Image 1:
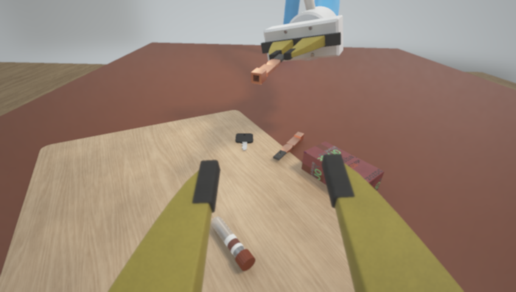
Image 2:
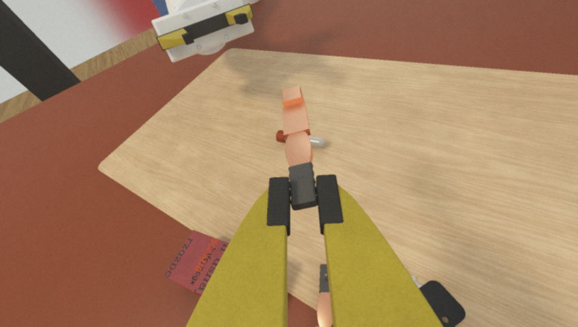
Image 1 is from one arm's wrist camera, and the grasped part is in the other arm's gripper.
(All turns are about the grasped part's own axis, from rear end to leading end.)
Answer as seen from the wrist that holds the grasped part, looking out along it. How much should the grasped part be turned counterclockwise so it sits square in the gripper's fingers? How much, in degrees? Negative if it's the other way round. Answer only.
-12
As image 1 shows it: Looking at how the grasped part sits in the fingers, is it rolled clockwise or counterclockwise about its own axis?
clockwise
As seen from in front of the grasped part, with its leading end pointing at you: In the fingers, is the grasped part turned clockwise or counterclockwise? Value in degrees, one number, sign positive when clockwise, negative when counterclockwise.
12
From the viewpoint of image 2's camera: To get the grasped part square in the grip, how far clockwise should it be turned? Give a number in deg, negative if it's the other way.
12
